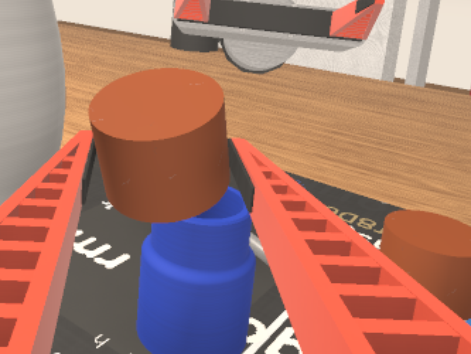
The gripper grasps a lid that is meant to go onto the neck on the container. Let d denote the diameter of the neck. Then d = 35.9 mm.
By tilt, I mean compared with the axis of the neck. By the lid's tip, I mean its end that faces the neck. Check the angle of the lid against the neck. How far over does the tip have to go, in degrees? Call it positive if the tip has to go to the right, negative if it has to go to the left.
-9.5°
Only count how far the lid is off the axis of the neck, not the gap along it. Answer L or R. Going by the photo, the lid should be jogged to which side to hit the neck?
R
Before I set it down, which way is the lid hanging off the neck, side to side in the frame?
Left
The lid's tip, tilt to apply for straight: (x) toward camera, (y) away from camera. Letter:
x
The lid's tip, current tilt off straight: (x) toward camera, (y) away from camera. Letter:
y
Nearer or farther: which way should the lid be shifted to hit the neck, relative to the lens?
Farther
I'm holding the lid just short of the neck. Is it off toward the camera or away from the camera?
It's off toward the camera.
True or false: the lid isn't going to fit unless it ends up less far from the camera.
False
